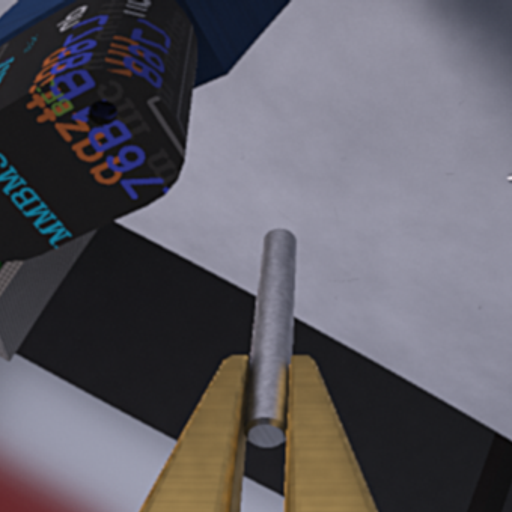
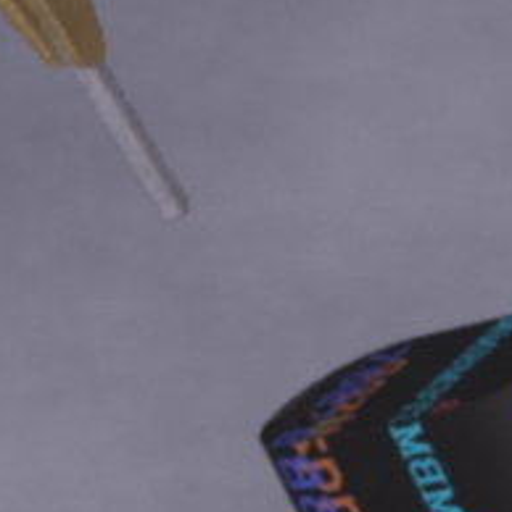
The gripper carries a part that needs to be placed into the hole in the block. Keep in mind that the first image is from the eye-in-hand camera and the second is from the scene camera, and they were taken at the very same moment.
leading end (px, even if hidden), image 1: (280, 240)
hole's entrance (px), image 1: (102, 112)
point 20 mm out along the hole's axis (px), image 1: (78, 198)
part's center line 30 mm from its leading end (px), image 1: (266, 431)
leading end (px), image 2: (178, 214)
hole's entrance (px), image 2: (313, 413)
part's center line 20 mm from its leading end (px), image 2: (92, 75)
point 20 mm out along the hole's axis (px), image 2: (237, 261)
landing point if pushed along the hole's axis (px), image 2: (262, 380)
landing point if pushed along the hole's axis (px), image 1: (273, 138)
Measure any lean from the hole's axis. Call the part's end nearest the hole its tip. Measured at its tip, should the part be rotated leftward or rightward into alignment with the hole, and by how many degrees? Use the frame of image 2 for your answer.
Leftward, 5°
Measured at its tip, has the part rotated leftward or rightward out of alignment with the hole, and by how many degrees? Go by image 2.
Rightward, 5°
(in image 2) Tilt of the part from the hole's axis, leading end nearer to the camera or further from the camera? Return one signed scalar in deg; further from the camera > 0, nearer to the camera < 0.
7
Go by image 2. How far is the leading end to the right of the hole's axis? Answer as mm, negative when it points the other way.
-3.7
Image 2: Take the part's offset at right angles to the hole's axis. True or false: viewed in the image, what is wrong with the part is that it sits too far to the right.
False
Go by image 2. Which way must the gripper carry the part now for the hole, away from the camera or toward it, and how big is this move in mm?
Toward the camera, 24.4 mm.
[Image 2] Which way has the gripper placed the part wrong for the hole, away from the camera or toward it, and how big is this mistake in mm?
Away from the camera, 24.4 mm.
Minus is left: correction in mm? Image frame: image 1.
-24.6 mm
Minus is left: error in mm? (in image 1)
24.6 mm
